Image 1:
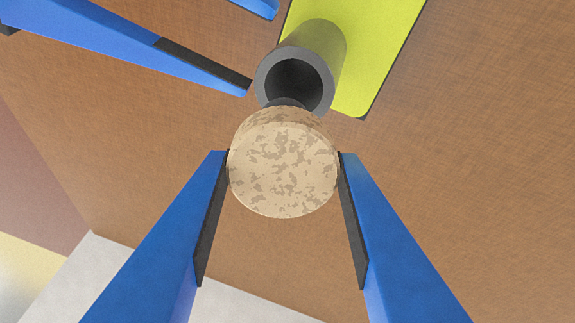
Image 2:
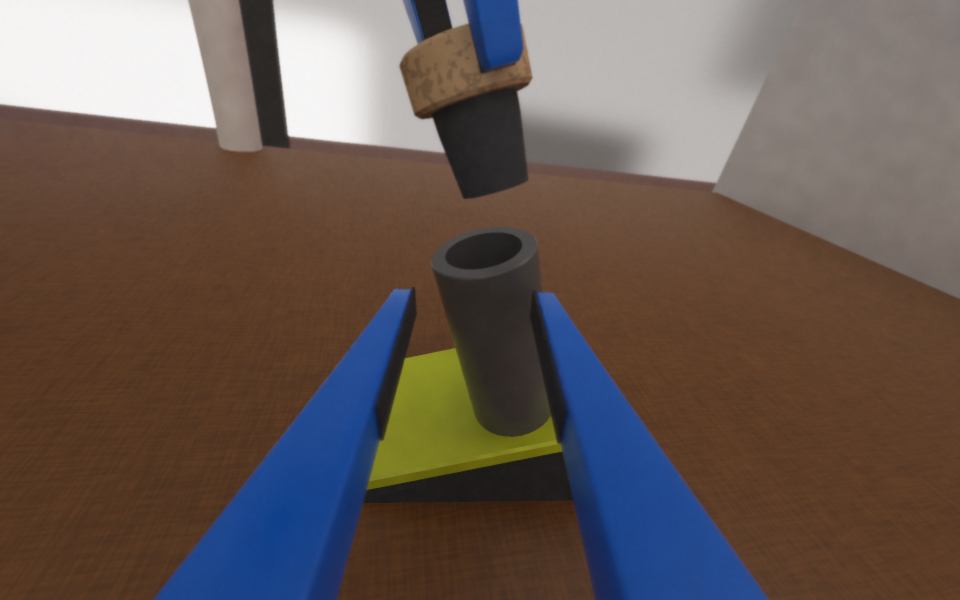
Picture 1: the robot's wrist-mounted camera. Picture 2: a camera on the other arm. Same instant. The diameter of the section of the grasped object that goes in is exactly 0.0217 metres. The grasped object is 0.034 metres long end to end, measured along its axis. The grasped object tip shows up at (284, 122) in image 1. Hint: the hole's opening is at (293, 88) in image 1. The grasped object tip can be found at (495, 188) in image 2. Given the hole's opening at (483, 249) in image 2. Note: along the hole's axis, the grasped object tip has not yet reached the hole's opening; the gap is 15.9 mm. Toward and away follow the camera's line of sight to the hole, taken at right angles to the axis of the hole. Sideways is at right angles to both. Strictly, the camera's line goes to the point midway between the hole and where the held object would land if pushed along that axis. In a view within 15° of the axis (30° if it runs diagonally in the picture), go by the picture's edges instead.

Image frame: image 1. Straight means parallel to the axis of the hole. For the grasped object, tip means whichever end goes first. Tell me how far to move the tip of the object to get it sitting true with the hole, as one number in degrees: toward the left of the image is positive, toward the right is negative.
-11°
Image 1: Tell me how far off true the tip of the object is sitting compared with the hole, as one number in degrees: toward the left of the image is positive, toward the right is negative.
11°
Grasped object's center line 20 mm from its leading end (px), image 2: (475, 108)
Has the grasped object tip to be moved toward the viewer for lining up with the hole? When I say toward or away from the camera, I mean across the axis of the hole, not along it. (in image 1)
Yes
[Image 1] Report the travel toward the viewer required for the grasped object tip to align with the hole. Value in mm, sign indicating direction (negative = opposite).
6.1
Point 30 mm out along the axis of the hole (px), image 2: (461, 140)
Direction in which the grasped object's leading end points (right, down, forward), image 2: [0.27, 0.89, 0.37]
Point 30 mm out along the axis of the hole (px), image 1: (273, 120)
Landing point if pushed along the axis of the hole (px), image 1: (293, 105)
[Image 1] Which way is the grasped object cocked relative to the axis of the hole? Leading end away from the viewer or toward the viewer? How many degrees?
6° away
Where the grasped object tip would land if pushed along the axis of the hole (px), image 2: (503, 241)
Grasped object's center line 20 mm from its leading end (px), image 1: (283, 150)
